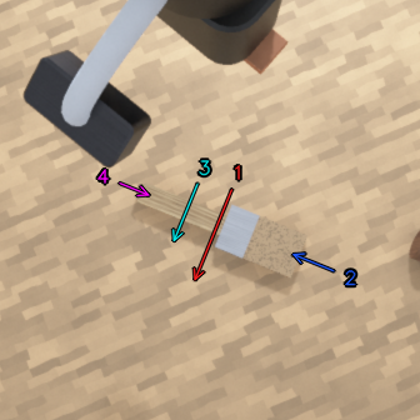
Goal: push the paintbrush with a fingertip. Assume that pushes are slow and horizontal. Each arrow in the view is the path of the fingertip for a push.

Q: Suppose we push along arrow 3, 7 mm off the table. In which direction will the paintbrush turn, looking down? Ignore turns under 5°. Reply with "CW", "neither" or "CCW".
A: CCW
